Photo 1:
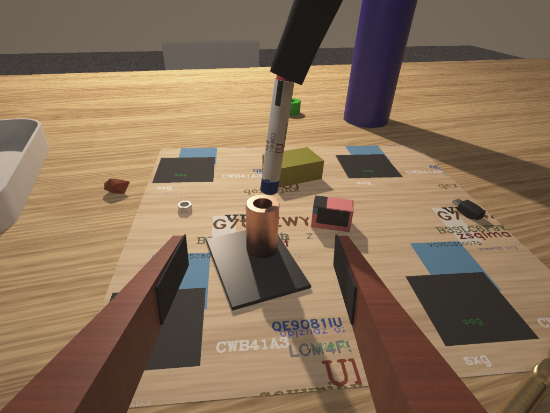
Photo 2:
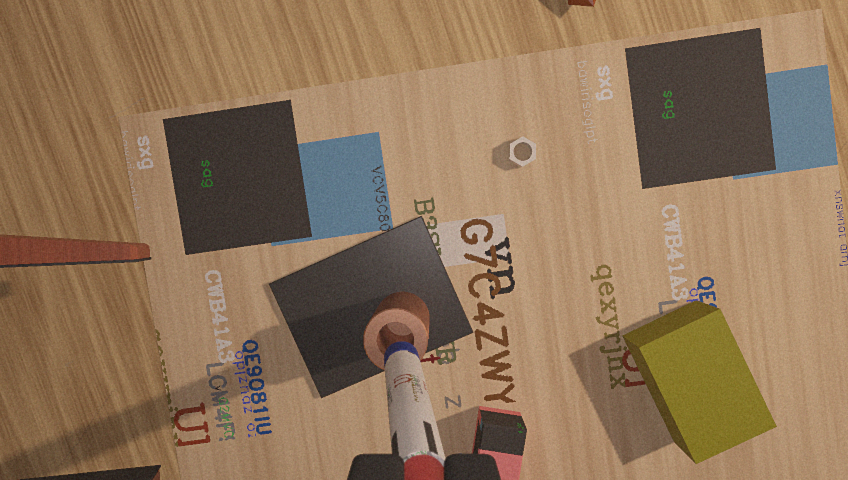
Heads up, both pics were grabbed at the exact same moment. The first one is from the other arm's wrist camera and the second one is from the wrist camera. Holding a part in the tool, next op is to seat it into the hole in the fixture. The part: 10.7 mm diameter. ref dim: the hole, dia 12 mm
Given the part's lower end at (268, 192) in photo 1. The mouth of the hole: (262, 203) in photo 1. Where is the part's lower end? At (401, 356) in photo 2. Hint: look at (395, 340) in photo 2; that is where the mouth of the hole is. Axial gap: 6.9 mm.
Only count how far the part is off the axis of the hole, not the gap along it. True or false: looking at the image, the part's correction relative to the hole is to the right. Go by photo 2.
False
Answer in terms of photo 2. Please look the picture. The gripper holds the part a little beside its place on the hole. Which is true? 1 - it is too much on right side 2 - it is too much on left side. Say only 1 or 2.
1
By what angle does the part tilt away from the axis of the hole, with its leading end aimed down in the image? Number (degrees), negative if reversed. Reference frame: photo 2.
-6
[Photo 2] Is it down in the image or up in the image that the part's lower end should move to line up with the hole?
up
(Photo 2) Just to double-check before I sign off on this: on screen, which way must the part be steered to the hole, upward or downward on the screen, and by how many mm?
Upward, 3.4 mm
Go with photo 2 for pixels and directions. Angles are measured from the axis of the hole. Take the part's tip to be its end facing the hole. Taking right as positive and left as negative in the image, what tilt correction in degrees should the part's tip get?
7°
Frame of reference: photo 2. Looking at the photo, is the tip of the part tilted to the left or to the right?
To the left.
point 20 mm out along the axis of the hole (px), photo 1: (263, 174)
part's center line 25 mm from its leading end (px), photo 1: (274, 152)
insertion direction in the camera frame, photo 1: [-0.03, 0.83, 0.55]
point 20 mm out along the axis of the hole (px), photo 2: (390, 357)
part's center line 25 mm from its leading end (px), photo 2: (406, 390)
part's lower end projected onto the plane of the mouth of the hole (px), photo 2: (402, 351)
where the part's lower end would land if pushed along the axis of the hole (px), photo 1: (268, 201)
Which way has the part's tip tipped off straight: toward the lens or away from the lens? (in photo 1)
Toward the lens, by 7°.
